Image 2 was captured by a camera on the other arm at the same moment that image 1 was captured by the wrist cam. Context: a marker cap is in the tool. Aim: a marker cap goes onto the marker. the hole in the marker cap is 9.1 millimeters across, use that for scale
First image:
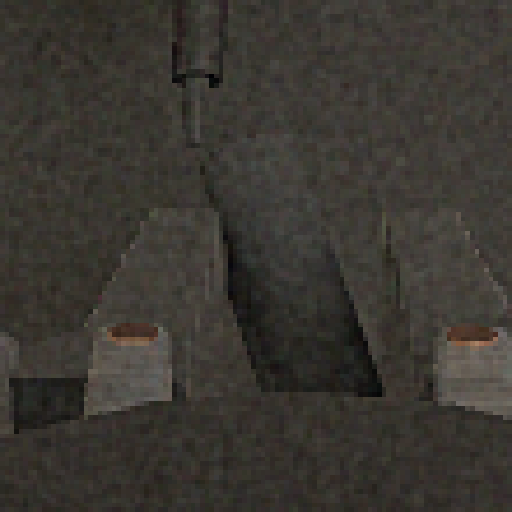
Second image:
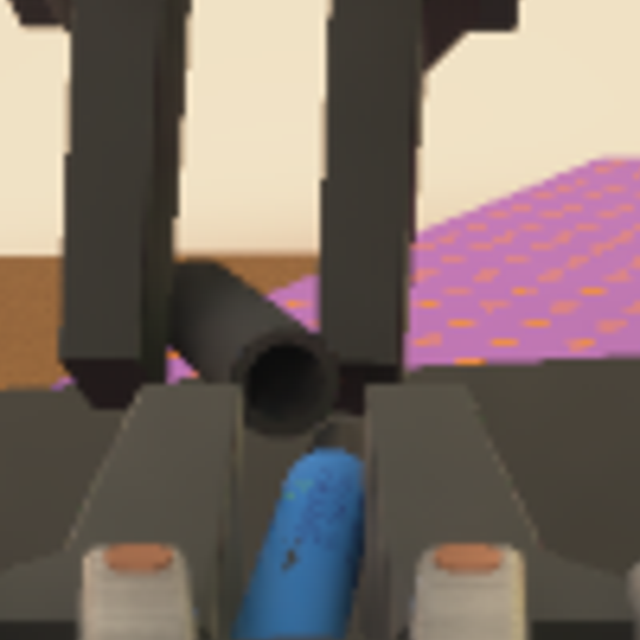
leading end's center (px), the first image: [245, 151]
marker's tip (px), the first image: [193, 144]
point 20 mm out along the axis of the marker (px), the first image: [186, 288]
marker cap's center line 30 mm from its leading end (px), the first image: [321, 365]
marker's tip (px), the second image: [348, 428]
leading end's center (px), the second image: [285, 383]
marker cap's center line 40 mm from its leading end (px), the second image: [209, 316]
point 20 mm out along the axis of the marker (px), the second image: [361, 383]
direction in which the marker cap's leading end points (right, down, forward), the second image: [0.26, 0.24, -0.94]
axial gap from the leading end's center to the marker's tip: 2 mm
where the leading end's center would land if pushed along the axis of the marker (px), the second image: [283, 388]
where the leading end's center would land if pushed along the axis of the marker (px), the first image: [246, 135]

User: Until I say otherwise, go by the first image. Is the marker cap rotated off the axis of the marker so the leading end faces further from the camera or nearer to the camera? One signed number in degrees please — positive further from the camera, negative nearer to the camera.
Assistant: 0.0

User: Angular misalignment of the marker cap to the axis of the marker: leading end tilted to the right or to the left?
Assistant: left

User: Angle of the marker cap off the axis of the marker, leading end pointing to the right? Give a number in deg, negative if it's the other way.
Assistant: -20.7

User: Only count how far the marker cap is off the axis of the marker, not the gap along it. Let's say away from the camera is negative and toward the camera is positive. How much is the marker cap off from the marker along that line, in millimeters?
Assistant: +5 mm

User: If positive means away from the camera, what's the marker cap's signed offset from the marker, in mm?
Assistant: -5 mm
